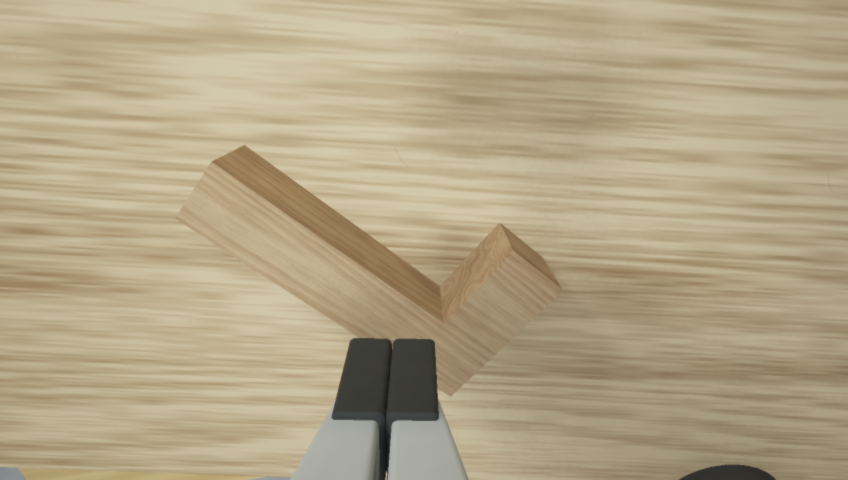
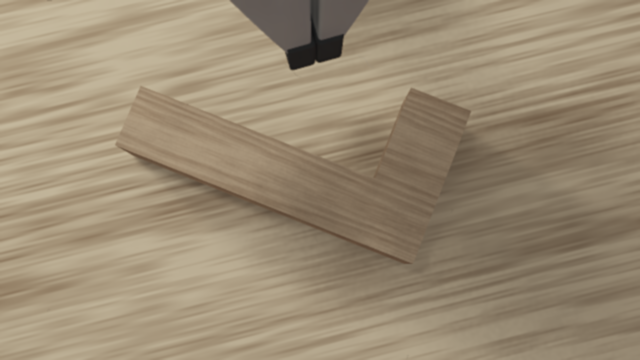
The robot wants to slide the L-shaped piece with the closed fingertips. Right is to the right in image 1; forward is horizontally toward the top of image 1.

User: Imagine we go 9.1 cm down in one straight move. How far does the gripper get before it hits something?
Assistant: All the way
